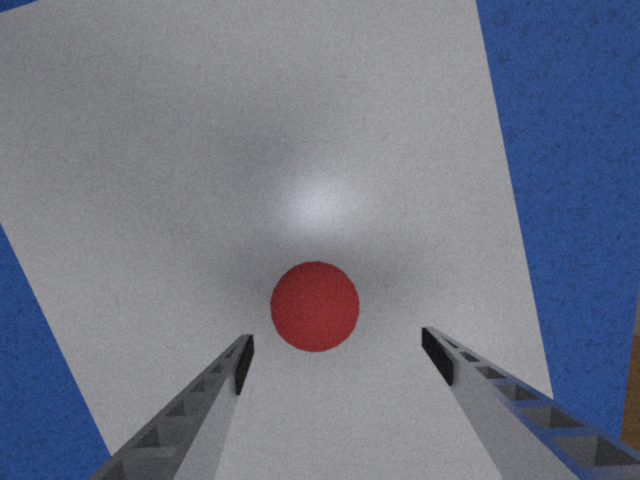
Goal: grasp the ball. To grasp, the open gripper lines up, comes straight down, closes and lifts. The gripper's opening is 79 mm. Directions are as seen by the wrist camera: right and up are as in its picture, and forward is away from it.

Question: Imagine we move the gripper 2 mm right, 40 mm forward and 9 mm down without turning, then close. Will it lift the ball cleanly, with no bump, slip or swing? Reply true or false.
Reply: false

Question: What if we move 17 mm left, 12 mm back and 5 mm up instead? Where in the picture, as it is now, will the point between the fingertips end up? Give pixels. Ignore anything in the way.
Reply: (300, 336)

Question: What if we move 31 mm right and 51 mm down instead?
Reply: (404, 448)

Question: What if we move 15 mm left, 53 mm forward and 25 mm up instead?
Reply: (309, 274)

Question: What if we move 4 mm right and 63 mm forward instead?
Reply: (339, 310)

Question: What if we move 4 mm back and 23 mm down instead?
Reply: (338, 392)

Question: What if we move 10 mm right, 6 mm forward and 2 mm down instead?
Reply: (357, 341)

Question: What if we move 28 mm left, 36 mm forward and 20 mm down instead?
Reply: (285, 354)

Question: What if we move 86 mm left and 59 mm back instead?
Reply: (52, 401)
